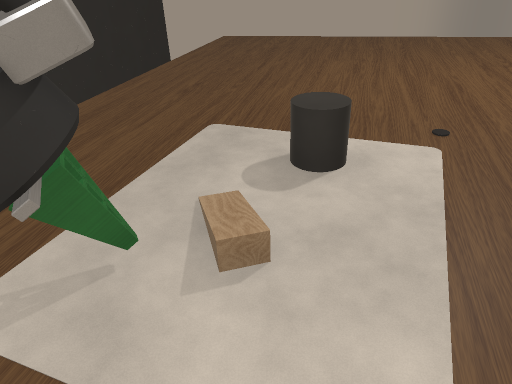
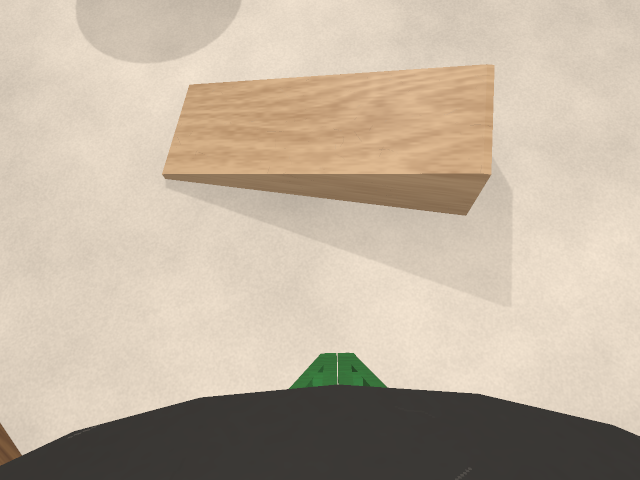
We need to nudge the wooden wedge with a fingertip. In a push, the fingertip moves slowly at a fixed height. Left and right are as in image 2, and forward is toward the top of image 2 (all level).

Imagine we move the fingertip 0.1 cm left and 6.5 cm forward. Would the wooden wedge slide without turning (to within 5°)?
No.

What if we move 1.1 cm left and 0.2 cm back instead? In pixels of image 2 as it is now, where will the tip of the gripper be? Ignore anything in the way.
[289, 381]

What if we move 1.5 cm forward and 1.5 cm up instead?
[336, 294]
